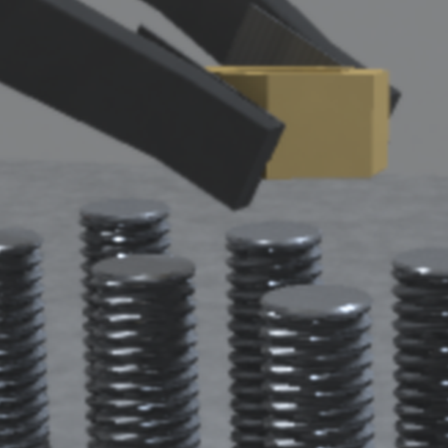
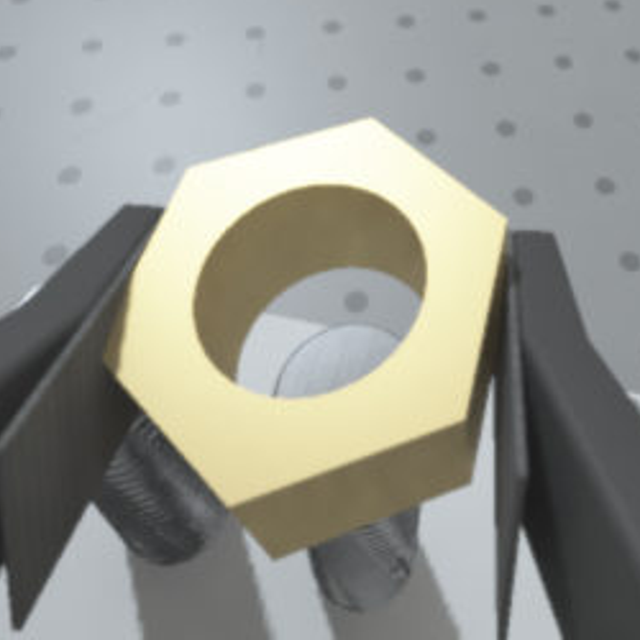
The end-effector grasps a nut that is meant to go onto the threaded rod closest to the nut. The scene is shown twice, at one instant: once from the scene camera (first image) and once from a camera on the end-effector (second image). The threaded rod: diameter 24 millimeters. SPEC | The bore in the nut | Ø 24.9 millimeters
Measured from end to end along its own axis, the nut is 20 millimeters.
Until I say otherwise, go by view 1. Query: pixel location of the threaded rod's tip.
[316, 296]

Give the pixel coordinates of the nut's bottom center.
[287, 169]

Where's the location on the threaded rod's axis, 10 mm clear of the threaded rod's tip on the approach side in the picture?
[314, 248]

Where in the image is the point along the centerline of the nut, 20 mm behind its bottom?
[289, 72]

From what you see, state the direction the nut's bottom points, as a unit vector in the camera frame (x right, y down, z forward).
[-0.01, 1.00, 0.02]

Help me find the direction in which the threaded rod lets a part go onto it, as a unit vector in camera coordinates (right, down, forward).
[0.03, 0.99, 0.11]

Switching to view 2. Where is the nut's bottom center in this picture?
[339, 359]

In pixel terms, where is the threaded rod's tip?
[350, 394]

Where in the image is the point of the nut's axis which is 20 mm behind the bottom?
[312, 282]

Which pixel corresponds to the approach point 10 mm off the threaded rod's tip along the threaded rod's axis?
[347, 366]

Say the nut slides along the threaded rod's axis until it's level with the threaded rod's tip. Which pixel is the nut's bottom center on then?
[347, 434]

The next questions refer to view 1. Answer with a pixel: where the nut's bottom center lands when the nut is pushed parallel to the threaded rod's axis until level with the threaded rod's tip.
[290, 293]

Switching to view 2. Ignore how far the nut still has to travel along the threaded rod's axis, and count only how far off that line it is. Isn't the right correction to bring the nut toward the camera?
No

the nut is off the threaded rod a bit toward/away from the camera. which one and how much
toward, 6 mm

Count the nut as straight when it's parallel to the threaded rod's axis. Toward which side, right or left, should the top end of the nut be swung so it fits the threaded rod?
right

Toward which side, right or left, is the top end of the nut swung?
left

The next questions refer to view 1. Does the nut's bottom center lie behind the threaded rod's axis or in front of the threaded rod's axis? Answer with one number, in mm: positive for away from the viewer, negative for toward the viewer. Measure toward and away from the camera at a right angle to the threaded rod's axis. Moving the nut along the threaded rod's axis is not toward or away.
3

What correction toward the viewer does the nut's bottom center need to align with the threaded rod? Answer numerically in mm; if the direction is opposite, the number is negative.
3
